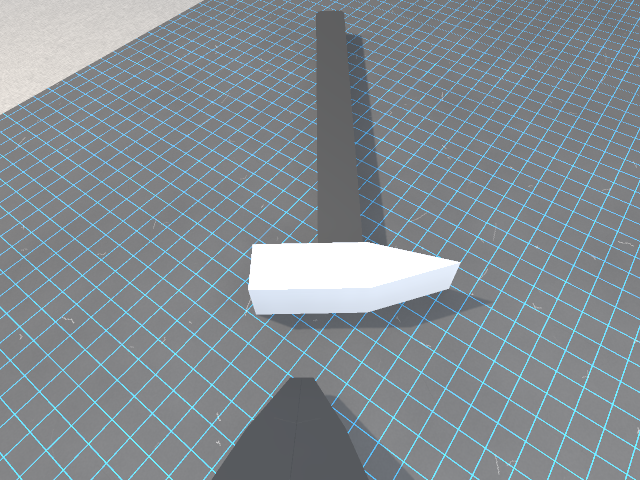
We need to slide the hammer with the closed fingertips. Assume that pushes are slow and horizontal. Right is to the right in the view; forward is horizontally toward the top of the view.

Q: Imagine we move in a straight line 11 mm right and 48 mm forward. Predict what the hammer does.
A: It slides along with almost no turn.

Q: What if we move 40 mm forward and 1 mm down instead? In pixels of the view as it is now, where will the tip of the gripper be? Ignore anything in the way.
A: (304, 285)

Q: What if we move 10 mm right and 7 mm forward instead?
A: (330, 363)
